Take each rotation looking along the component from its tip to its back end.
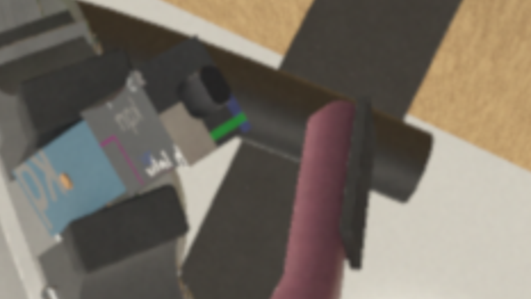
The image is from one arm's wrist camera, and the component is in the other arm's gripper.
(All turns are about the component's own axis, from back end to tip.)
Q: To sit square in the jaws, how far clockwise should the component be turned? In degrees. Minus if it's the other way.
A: +12.2
